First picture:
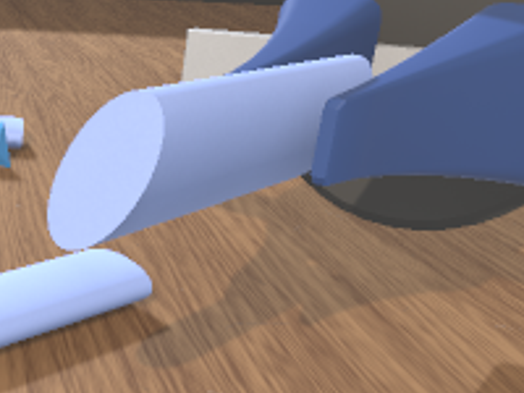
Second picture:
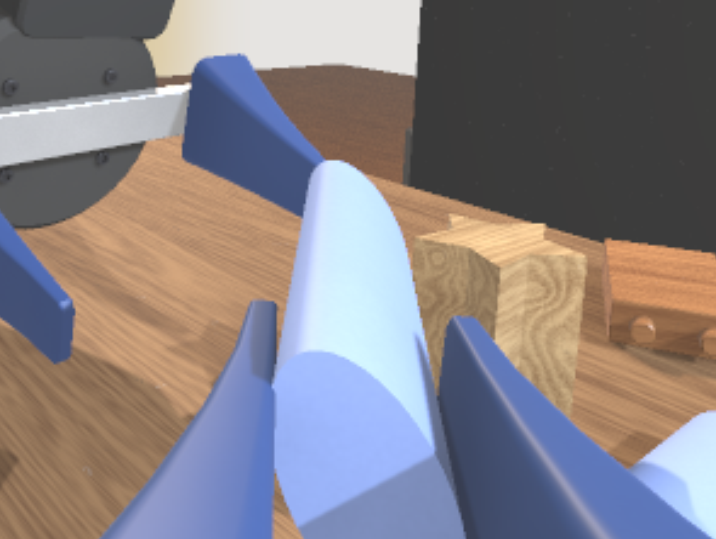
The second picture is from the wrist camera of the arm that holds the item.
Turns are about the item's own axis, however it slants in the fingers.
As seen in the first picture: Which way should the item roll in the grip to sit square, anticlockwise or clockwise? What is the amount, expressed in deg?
29° anticlockwise
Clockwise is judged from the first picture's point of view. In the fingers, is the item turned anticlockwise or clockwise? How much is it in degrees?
29° clockwise
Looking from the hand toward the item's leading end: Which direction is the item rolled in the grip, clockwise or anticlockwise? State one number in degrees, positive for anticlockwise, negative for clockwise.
+29
